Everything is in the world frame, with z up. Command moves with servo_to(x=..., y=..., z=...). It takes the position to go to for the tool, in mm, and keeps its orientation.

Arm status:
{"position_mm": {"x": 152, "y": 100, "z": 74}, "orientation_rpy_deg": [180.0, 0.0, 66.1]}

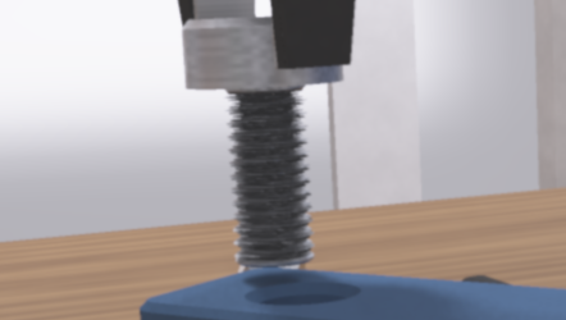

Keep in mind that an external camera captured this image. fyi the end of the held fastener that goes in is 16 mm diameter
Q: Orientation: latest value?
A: [180.0, 0.0, 66.1]
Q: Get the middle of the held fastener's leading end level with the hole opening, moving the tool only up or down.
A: servo_to(x=152, y=100, z=71)
